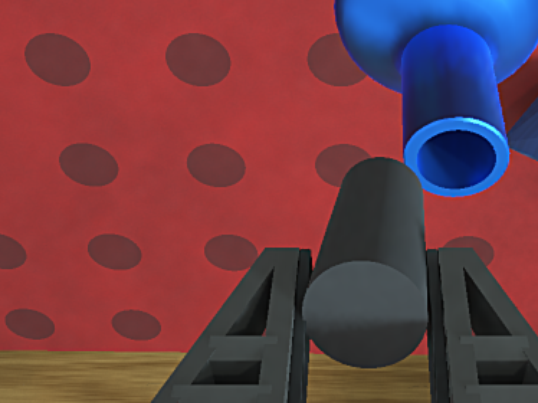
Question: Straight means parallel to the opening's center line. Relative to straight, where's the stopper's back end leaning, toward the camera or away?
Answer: It's leaning toward the camera.
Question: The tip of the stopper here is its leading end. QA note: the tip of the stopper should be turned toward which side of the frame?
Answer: Left
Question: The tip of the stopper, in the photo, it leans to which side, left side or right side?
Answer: right
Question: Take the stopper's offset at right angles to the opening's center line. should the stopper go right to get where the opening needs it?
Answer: yes
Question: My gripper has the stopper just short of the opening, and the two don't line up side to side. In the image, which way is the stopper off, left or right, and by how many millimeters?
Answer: Left, 11.6 mm
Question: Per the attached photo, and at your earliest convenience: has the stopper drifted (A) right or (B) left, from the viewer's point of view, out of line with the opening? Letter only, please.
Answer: B
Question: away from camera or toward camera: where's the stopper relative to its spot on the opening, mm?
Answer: toward camera, 10.7 mm
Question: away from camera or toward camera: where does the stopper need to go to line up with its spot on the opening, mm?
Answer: away from camera, 10.7 mm
